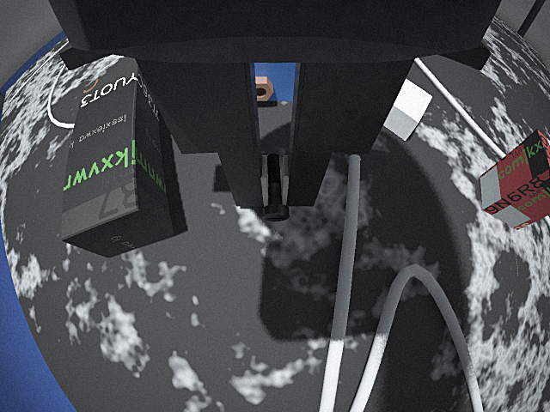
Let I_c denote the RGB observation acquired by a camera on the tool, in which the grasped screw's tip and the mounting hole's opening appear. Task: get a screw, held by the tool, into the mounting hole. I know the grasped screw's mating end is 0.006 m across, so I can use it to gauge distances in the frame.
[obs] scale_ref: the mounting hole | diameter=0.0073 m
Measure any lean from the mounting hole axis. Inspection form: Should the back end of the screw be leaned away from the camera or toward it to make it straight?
The back end should be leaned 2° toward the camera.
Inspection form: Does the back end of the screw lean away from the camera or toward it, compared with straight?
The back end leans 2° away from the camera.
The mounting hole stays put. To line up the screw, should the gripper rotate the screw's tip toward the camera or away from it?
Rotate the tip 2° away from the camera.
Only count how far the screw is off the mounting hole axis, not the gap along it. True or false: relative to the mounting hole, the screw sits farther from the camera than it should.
True
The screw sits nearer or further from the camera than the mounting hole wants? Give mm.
Further, 5.3 mm.
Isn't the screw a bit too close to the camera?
No
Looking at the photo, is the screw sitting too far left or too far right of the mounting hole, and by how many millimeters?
Too far right, 6.7 mm
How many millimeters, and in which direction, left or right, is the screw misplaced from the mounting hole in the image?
6.7 mm, right
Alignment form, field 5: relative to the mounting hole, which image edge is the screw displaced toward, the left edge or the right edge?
Right edge
